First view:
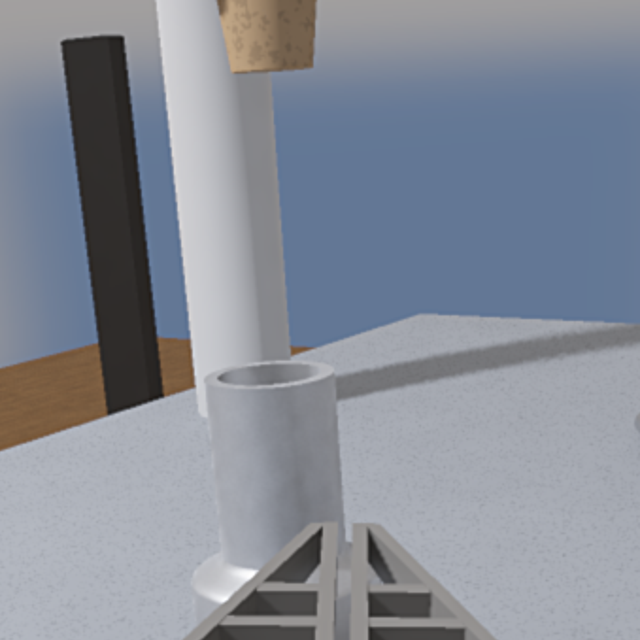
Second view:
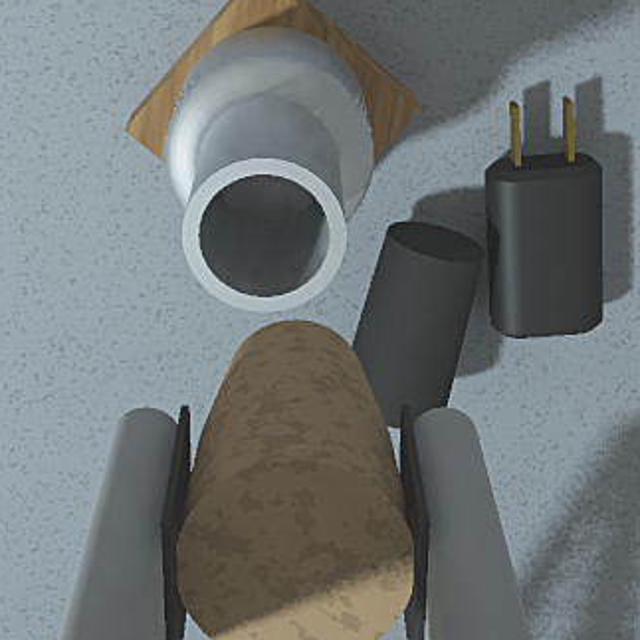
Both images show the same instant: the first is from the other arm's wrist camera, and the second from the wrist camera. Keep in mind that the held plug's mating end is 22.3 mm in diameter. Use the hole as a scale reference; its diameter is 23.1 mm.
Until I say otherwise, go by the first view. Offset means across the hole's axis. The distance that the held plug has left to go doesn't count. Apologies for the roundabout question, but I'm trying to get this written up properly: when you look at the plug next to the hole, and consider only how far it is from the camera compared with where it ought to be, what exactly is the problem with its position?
It's too far from the camera
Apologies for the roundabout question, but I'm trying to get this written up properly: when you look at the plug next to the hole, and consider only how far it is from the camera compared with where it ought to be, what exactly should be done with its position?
Move it closer to the camera
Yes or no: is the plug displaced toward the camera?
No
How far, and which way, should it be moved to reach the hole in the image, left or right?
5.9 mm left
